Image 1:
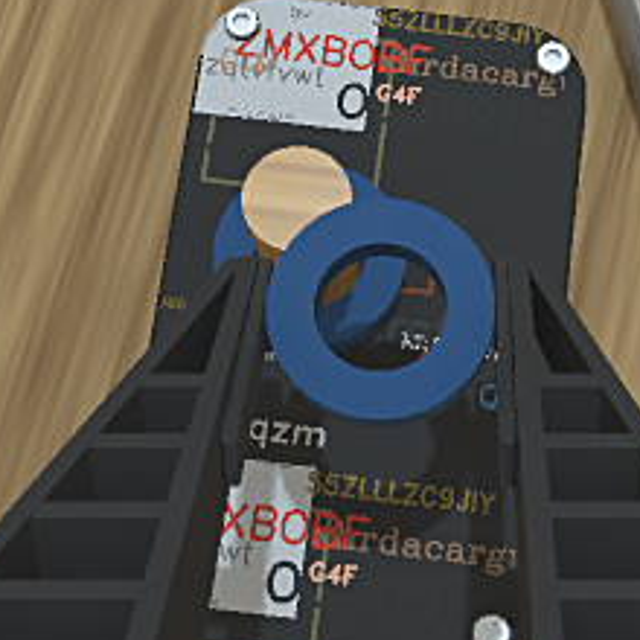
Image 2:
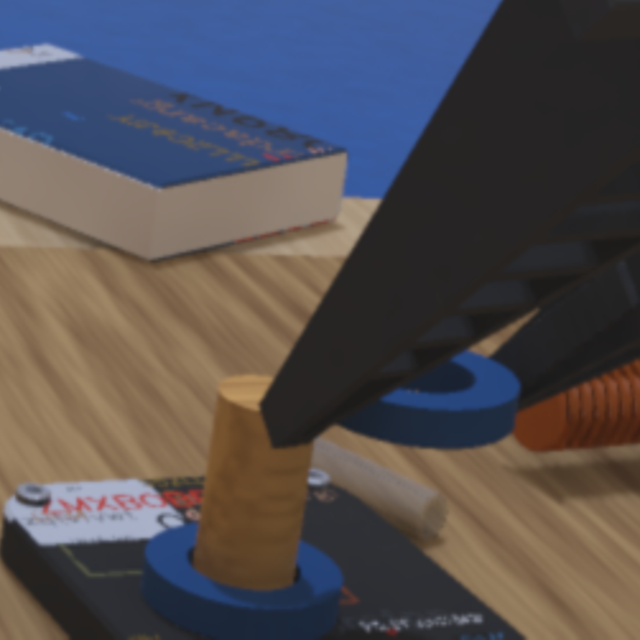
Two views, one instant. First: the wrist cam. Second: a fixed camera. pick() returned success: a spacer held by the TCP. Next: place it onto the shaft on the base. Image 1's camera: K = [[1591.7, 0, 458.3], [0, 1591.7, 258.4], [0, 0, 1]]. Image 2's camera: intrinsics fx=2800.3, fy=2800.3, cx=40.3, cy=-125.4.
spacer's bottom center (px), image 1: [382, 318]
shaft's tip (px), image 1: [296, 198]
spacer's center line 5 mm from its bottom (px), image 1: [380, 306]
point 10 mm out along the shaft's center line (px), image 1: [290, 170]
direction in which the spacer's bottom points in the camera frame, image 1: [0.00, 0.30, 0.96]
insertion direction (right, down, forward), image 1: [-0.02, 0.28, 0.96]
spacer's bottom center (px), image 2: [411, 411]
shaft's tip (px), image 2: [269, 394]
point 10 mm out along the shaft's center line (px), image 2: [280, 320]
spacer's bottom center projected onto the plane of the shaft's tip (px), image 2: [407, 434]
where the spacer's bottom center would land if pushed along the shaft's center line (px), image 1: [383, 324]
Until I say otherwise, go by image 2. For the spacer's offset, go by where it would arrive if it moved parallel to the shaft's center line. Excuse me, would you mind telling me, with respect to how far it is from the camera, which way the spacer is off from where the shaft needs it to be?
Too near the camera
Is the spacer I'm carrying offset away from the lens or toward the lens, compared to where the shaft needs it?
It's offset toward the lens.
